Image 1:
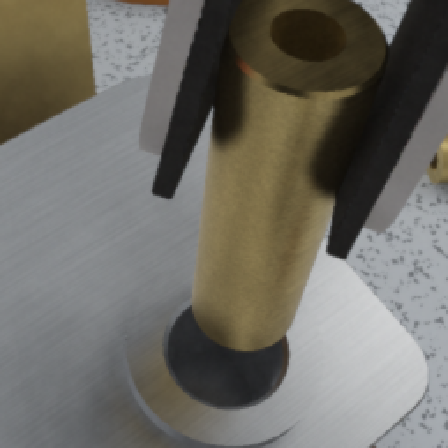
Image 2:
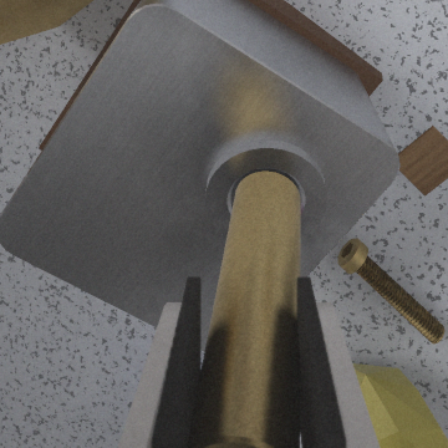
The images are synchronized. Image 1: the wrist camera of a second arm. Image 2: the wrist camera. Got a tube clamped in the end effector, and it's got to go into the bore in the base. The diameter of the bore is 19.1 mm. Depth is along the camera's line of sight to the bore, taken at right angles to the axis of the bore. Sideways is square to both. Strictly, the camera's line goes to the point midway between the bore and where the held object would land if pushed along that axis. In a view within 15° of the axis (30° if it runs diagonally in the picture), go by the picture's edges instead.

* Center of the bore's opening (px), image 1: (227, 348)
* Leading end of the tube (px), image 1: (244, 302)
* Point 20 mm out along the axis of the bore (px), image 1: (253, 293)
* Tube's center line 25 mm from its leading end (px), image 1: (264, 214)
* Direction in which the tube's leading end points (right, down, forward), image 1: [-0.16, 0.40, 0.90]
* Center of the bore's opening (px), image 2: (266, 201)
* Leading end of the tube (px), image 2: (267, 199)
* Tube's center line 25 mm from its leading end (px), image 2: (259, 283)
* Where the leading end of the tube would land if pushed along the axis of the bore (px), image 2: (266, 183)
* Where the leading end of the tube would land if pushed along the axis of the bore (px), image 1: (236, 319)
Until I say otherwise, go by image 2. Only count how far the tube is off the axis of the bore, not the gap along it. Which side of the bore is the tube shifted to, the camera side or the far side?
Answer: The camera side, 5.5 mm.
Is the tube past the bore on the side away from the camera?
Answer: No
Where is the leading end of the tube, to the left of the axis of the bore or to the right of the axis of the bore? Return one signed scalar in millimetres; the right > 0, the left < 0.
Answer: 0.4
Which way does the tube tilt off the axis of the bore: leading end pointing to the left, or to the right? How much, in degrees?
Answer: 6° right
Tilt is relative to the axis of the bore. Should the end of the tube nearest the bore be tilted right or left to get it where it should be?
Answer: left
